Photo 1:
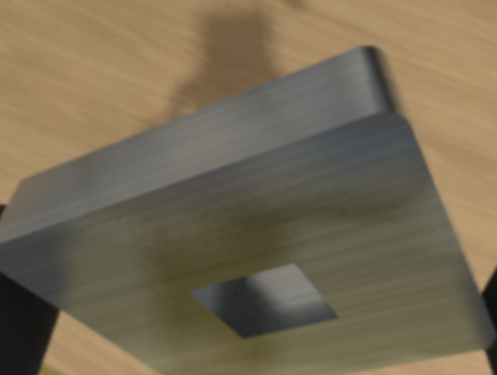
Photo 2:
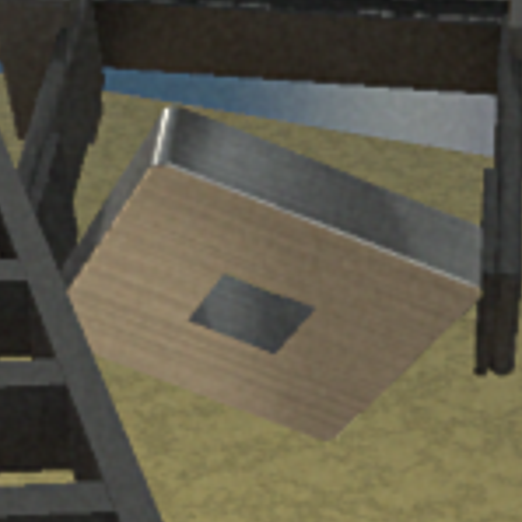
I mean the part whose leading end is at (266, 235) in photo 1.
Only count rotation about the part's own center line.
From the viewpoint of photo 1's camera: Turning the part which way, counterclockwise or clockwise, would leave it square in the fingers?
clockwise
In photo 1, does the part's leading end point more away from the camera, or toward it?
away
